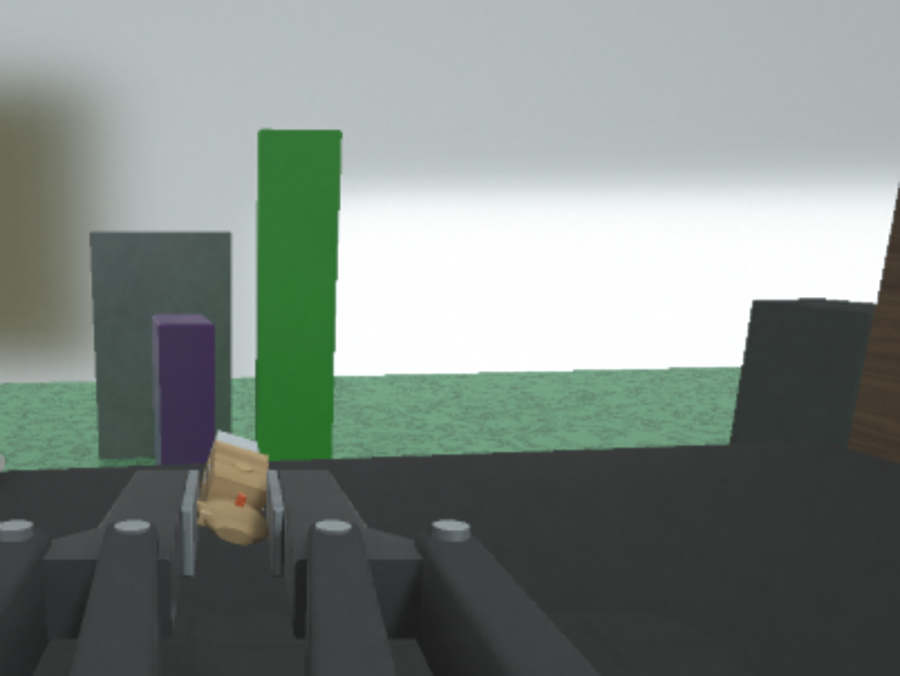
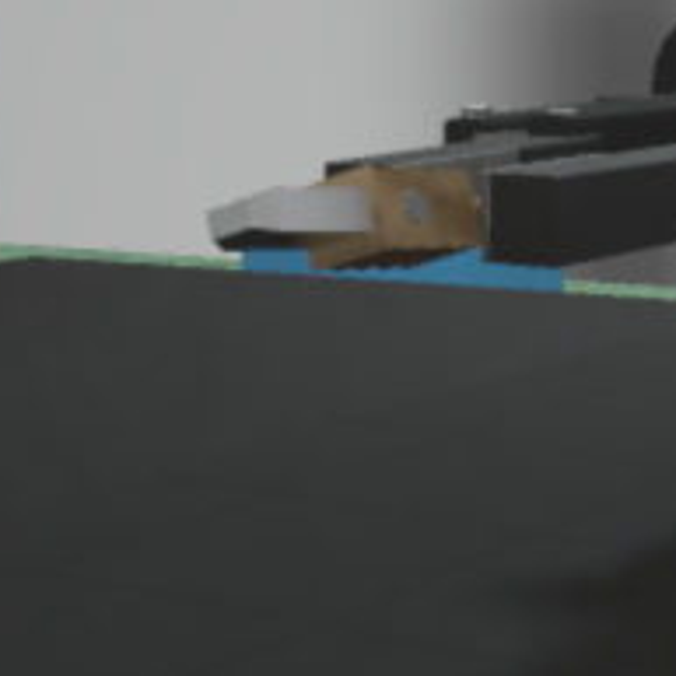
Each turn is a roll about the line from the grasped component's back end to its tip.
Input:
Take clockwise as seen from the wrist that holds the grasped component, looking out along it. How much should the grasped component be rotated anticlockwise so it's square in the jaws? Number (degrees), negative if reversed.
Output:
18

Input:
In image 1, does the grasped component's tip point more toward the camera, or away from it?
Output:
away

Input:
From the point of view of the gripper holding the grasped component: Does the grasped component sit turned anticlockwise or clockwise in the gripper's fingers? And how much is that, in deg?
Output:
18 deg clockwise

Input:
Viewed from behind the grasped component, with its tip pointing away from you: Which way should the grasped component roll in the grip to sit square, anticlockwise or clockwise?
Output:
anticlockwise

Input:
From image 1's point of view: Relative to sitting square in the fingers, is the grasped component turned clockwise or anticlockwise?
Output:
clockwise
